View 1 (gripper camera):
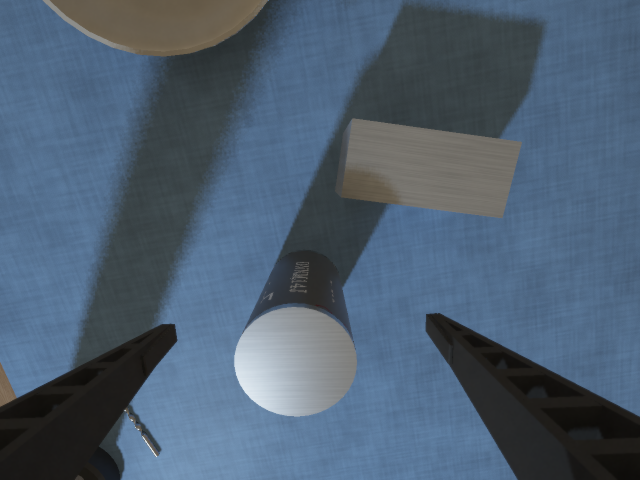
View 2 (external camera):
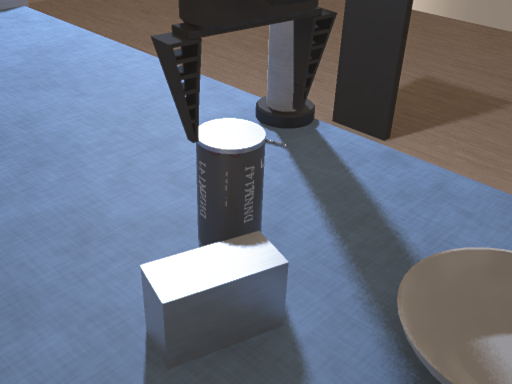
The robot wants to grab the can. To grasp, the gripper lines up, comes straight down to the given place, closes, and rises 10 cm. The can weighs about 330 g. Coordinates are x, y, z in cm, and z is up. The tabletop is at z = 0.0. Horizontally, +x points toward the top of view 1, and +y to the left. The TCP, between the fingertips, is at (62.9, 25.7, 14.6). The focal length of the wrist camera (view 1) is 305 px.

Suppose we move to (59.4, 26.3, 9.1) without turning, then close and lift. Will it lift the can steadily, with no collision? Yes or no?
Yes

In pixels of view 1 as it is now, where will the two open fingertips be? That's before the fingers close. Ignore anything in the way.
(211, 338) and (382, 331)

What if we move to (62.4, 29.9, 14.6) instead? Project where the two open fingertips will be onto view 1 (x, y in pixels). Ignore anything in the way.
(83, 343) and (330, 333)

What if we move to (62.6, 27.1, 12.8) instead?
(166, 319) and (384, 310)
